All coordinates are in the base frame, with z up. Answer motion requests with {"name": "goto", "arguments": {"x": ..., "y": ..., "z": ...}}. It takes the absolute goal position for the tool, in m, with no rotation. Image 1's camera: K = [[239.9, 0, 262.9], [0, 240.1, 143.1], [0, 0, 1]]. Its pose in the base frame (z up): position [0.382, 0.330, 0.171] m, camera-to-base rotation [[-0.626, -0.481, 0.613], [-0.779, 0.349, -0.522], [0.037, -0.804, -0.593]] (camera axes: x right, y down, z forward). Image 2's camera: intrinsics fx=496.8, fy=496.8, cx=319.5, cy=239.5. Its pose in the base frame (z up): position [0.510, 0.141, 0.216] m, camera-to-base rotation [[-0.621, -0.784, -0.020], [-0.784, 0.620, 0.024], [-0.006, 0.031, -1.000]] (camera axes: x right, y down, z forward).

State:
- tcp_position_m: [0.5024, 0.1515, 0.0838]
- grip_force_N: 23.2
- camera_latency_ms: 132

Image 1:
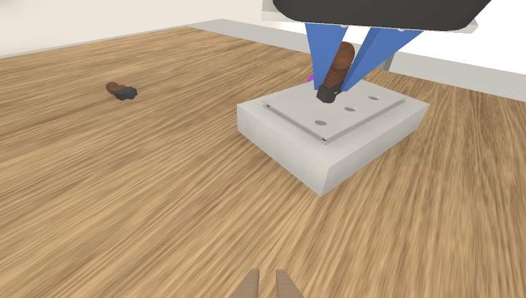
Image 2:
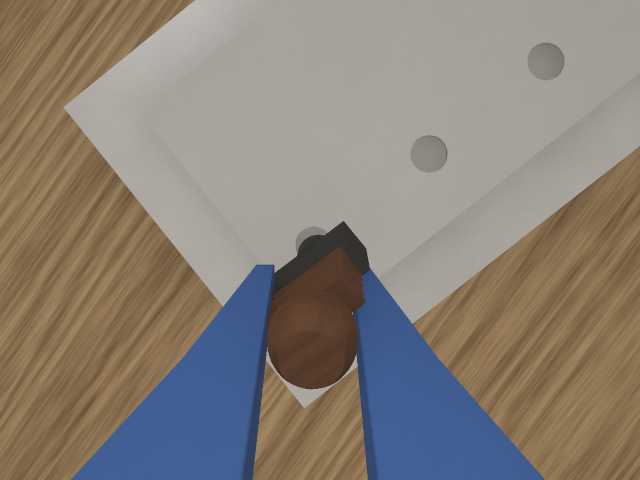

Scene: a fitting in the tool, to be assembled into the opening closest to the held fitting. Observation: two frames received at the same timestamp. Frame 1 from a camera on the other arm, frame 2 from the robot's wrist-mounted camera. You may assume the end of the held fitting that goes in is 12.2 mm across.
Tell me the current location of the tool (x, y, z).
[0.5024, 0.1515, 0.0838]
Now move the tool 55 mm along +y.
{"name": "goto", "arguments": {"x": 0.5024, "y": 0.2065, "z": 0.0838}}
